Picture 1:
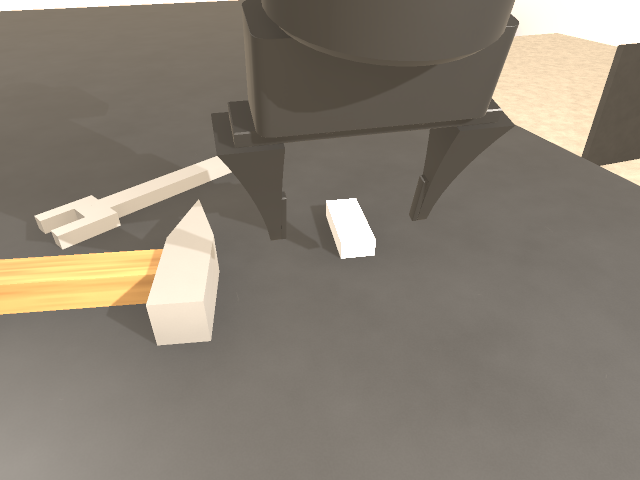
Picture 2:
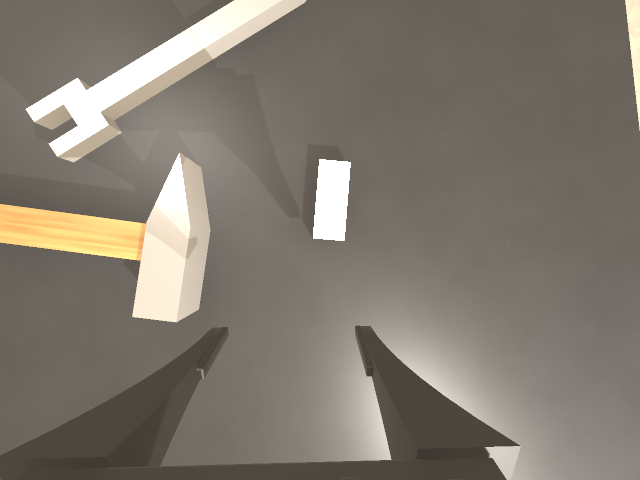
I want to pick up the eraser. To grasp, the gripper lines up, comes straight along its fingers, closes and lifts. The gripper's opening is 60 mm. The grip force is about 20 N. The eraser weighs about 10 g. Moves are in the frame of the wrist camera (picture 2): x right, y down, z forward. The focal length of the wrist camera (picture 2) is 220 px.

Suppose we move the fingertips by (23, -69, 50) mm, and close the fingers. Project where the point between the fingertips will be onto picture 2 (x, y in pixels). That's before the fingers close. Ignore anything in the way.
(334, 202)

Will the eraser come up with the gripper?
Yes.
